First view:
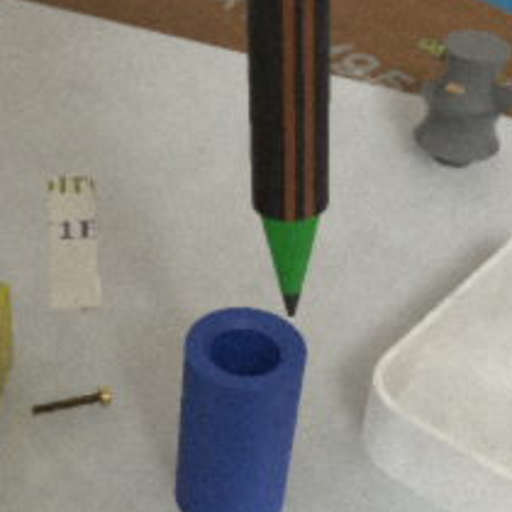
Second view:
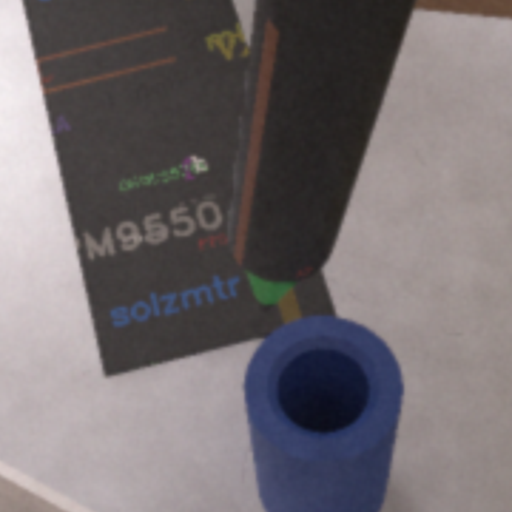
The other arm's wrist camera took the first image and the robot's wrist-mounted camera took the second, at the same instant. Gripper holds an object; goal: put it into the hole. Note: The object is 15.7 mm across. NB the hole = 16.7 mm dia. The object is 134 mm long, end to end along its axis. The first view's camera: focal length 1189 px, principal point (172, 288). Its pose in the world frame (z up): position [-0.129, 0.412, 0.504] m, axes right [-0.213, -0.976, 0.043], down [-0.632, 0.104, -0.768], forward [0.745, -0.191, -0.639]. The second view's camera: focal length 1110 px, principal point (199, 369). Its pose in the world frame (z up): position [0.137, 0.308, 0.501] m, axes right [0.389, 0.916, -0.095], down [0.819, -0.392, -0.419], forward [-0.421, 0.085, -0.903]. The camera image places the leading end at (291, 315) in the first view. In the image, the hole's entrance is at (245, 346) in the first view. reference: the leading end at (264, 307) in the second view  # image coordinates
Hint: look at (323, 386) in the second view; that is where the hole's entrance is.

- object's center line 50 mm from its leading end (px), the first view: (289, 103)
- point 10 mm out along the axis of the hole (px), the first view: (249, 314)
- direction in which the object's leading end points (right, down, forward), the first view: [0.06, 0.84, 0.54]
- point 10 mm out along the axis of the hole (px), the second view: (323, 362)
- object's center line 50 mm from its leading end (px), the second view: (299, 155)
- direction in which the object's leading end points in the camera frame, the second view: [-0.03, 0.33, 0.94]
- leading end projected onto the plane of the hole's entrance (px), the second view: (268, 353)
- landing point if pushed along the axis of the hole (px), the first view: (283, 373)

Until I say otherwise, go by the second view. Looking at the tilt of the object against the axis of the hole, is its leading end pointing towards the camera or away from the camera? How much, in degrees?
away, 6 degrees

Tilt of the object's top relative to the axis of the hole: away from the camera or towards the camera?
towards

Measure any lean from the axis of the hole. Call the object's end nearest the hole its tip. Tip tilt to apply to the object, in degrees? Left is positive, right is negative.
-7°

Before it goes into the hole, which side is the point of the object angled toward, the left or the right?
It's angled toward the left.

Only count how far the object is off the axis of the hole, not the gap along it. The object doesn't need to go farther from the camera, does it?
No, it doesn't.

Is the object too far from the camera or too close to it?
Too far from the camera, by 7.0 mm.
